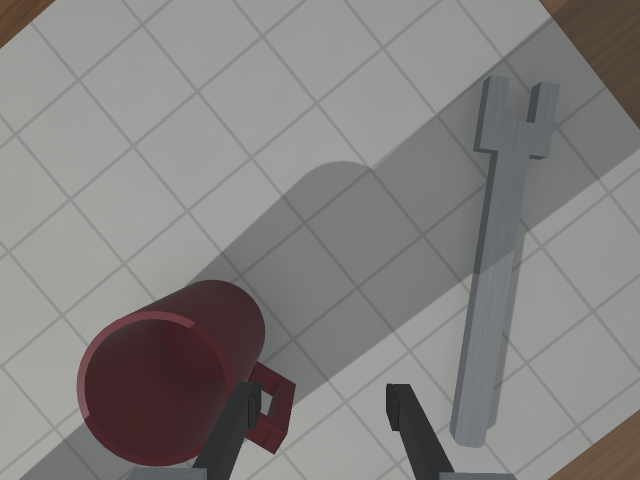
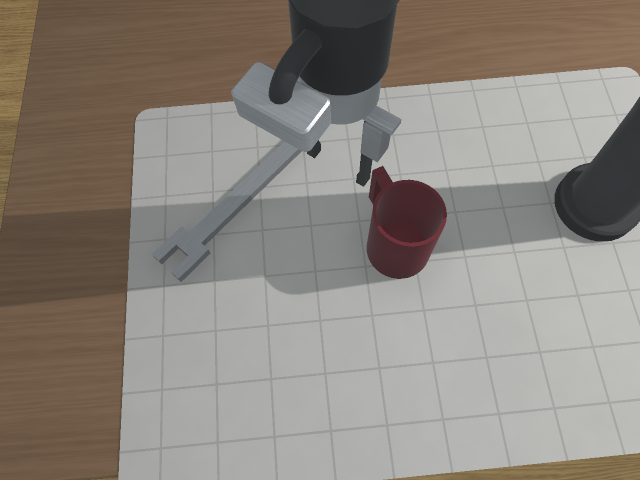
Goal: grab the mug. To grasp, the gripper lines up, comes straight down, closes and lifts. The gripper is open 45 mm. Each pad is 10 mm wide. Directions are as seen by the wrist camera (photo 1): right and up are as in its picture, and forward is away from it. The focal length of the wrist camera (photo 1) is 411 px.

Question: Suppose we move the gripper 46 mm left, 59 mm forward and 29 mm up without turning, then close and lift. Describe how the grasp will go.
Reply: A finger hits the mug on the way in.

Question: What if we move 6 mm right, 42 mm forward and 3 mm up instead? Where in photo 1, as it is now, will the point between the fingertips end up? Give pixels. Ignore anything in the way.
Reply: [336, 355]

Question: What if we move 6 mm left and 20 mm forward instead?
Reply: [308, 377]
